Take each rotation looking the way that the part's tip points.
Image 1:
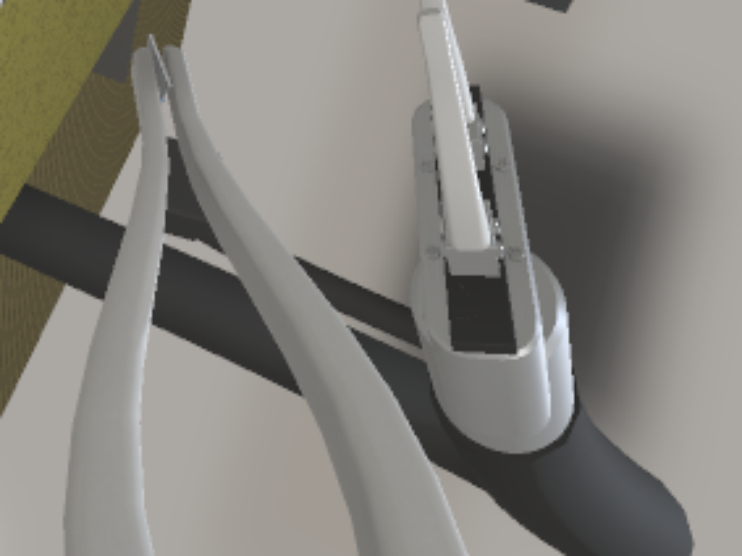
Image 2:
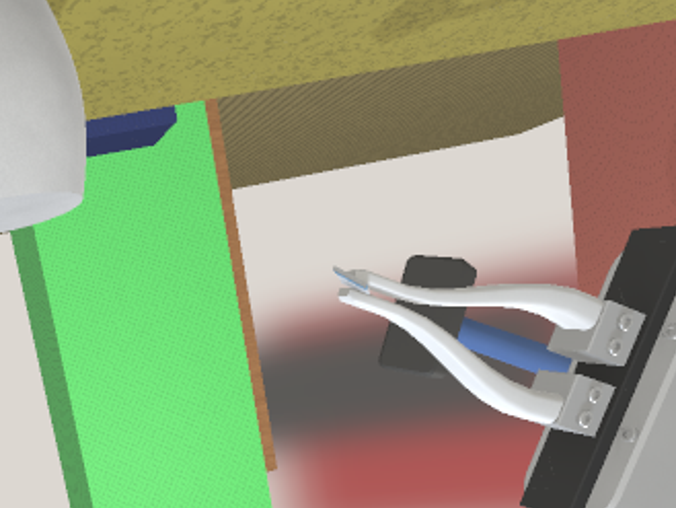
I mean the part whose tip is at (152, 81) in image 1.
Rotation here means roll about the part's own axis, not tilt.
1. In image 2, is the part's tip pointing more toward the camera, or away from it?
toward
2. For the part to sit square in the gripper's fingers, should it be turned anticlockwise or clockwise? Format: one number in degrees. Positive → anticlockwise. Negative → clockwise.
-17
